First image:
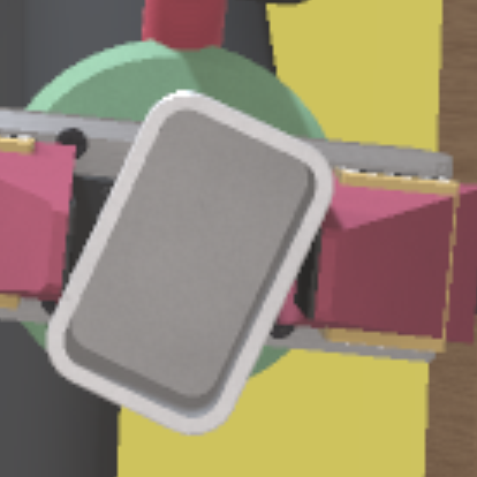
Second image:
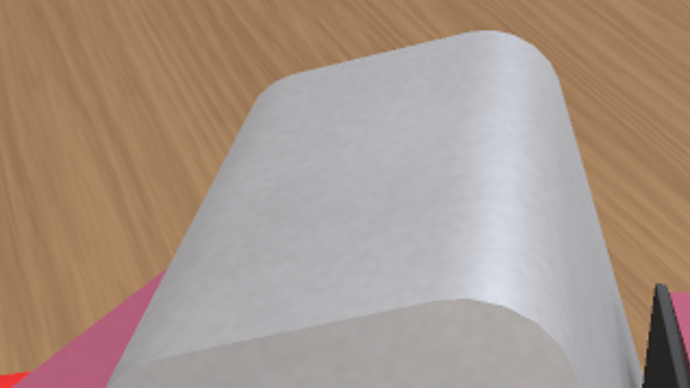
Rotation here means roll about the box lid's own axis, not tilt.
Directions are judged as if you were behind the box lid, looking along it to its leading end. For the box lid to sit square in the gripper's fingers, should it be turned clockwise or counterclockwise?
Clockwise

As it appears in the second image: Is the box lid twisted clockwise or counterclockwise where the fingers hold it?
Counterclockwise

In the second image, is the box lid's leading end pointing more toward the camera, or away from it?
Away

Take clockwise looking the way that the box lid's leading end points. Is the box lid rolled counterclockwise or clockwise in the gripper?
Counterclockwise
